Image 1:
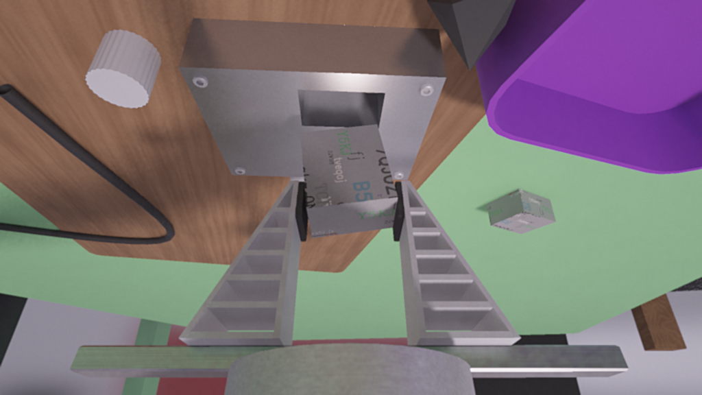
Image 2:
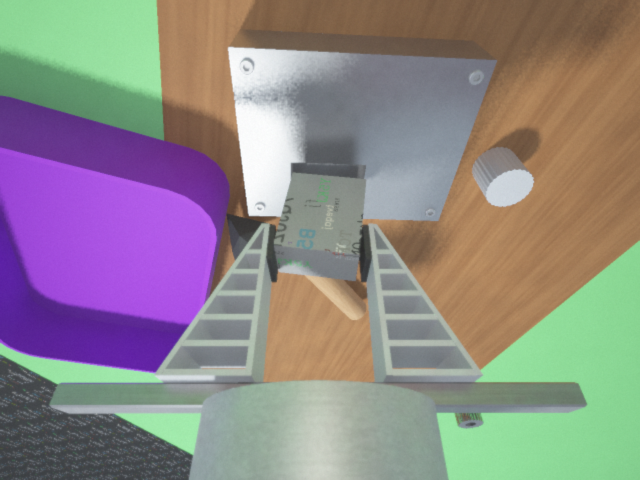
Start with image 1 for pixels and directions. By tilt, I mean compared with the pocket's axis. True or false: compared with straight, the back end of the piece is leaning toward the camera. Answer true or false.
true

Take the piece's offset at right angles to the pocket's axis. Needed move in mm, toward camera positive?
5 mm

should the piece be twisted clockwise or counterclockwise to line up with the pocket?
clockwise

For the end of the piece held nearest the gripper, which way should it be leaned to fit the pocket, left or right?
left
